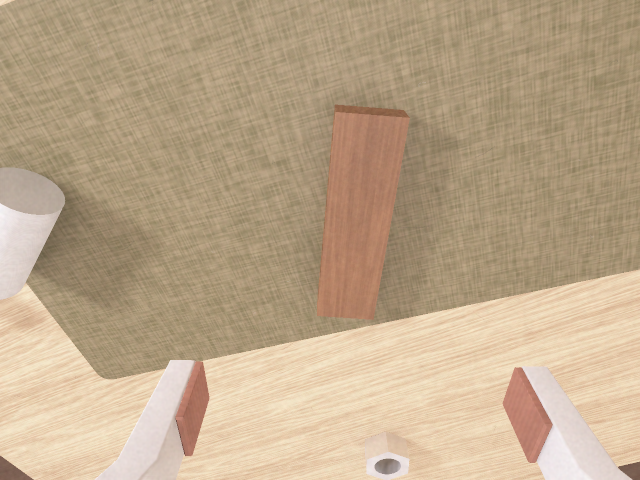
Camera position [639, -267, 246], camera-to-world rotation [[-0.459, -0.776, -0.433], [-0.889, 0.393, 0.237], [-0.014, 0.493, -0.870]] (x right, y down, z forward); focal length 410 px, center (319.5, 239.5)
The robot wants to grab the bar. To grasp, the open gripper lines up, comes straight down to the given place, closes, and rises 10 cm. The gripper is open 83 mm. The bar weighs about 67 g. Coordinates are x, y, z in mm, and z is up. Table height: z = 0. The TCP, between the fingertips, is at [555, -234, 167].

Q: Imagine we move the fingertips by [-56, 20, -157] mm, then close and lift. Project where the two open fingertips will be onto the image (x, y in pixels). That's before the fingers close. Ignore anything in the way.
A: [289, 258] and [411, 260]

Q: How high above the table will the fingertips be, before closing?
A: 10 mm

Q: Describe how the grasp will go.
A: It's held firmly, and lifts cleanly.
